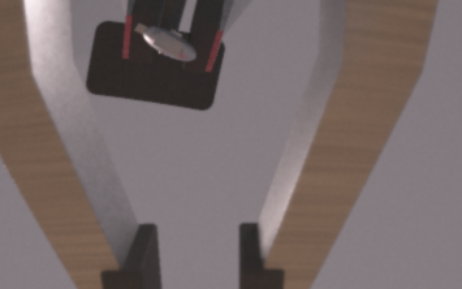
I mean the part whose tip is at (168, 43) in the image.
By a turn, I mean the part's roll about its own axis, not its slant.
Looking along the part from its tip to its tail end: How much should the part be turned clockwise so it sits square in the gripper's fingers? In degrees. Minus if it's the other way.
-19.6
